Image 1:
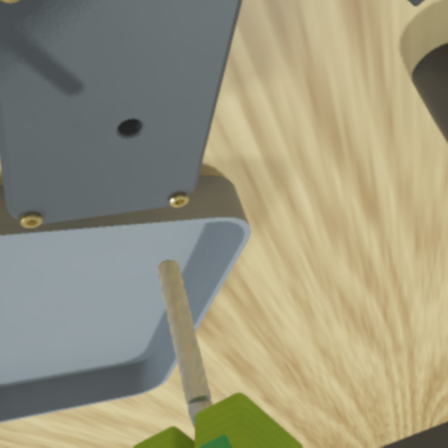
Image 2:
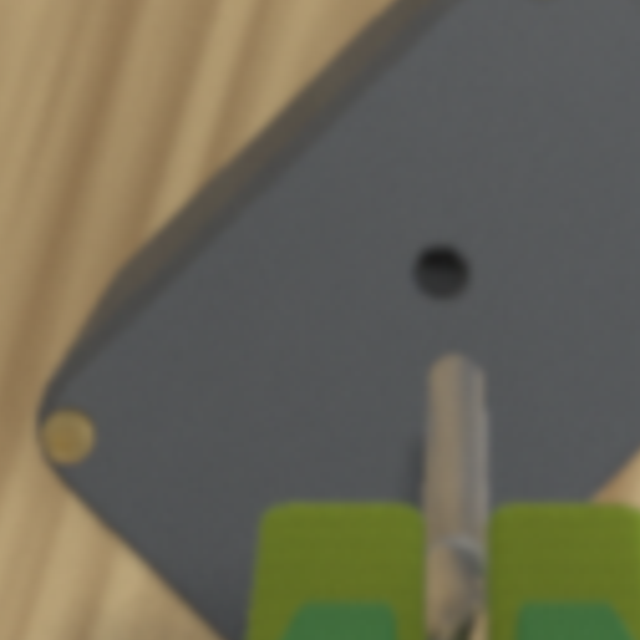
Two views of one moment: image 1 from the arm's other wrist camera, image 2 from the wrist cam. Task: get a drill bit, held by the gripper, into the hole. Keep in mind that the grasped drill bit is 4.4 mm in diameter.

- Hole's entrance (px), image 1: (130, 128)
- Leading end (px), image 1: (167, 264)
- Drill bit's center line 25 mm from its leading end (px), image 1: (196, 389)
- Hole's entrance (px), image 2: (439, 274)
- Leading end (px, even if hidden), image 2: (455, 378)
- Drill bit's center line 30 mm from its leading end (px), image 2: (455, 594)
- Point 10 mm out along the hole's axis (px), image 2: (438, 309)
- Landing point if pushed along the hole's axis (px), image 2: (456, 245)
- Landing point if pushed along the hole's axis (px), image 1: (133, 138)
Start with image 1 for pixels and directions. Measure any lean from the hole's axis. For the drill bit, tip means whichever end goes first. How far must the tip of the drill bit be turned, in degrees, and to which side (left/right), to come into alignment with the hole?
1.6 degrees, left
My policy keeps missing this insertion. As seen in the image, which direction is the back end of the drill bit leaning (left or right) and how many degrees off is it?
Left, 1.6 degrees
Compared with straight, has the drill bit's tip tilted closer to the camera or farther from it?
Farther from the camera.
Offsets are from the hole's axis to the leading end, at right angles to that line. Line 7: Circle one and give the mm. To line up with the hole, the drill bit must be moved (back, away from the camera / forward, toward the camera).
Forward, toward the camera, 4 mm
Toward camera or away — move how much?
4 mm toward the camera.
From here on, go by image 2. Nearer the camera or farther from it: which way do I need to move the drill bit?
Farther from it.
